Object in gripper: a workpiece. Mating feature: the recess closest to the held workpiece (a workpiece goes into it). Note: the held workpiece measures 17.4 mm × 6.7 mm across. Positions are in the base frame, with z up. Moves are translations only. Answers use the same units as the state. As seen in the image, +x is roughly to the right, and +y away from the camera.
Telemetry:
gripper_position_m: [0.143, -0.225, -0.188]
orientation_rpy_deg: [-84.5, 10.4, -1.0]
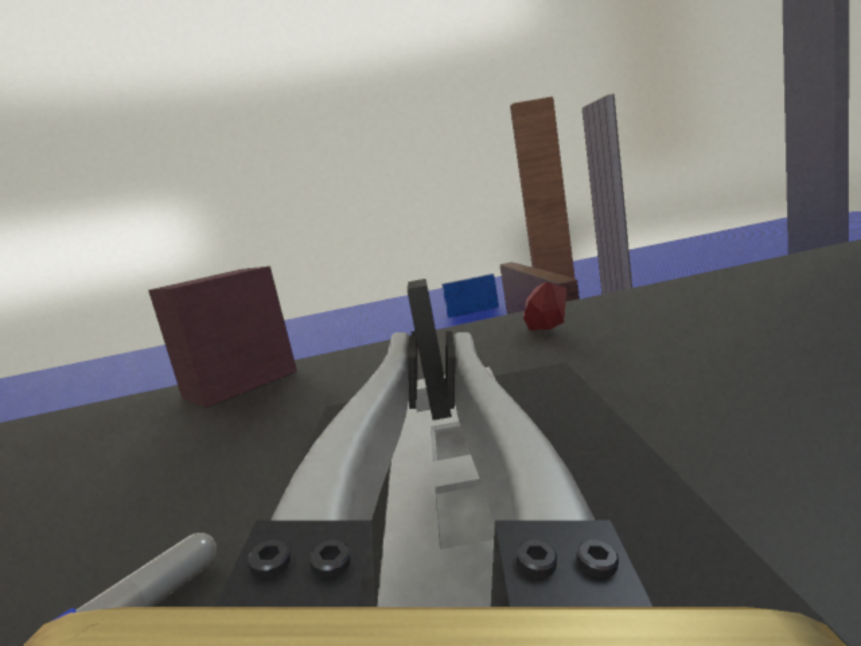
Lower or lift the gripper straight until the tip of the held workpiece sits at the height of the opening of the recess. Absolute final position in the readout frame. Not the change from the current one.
[0.143, -0.225, -0.201]
